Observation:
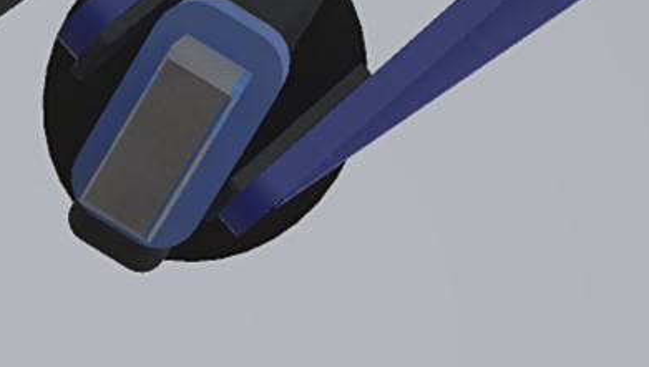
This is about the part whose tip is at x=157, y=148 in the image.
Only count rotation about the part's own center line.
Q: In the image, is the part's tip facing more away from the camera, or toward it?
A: toward

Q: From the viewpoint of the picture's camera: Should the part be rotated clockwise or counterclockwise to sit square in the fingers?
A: clockwise
